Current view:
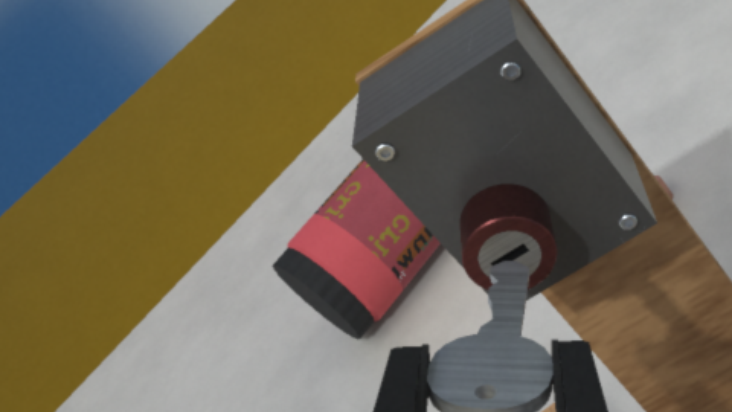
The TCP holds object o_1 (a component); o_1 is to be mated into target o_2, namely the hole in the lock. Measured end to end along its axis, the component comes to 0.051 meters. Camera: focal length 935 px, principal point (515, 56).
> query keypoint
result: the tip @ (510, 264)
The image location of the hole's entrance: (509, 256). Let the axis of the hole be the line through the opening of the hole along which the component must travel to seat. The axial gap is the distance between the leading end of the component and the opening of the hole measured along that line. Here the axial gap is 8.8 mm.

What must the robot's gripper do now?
Swing the component's back end 9° right and 11° away from the camera, pivoting on its tip. Twist it 33° counterclockwise, as seen from its back end. Shift the component 4.7 mm away from the camera. Then guide it straight in.
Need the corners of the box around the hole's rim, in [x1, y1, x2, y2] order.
[490, 243, 529, 270]
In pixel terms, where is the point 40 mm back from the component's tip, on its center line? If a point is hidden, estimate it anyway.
(490, 375)
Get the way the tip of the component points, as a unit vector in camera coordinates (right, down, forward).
[0.09, -0.28, 0.96]
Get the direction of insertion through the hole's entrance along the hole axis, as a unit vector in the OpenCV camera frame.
[-0.09, -0.44, 0.90]
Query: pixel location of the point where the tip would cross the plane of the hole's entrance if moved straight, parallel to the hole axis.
(507, 240)
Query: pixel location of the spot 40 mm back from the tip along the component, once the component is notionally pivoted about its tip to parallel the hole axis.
(529, 404)
